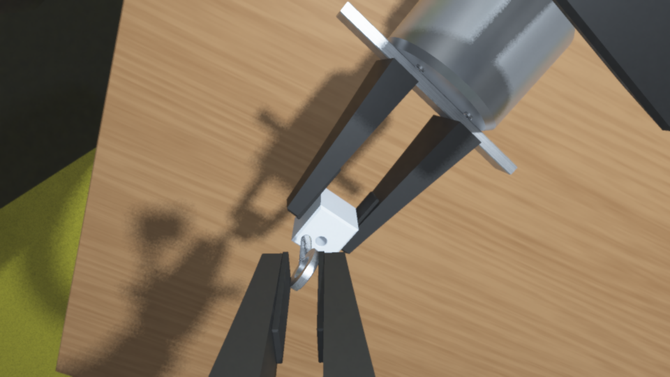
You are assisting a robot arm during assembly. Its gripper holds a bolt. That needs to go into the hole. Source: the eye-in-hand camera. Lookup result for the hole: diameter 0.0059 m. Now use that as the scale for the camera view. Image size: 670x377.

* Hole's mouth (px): (321, 241)
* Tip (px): (306, 239)
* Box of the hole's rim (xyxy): [315, 236, 327, 246]
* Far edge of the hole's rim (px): (320, 246)
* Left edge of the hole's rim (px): (315, 241)
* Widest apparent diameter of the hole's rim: 12 px
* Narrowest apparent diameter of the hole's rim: 10 px
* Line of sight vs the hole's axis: 32.5 degrees
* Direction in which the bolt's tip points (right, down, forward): [-0.06, -0.18, 0.98]
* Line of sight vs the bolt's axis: 18.0 degrees
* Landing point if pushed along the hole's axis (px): (308, 218)
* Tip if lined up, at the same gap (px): (320, 264)
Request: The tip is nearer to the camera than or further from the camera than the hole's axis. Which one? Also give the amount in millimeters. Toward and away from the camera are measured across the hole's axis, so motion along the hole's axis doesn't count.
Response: 13 mm nearer
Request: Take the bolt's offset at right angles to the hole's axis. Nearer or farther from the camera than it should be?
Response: nearer
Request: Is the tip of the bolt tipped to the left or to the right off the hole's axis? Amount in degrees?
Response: 1.4 degrees left
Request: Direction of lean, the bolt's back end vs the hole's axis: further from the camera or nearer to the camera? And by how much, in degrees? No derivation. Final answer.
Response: 14.3 degrees nearer
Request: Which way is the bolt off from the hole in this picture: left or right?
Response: left
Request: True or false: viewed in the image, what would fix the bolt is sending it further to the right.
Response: True
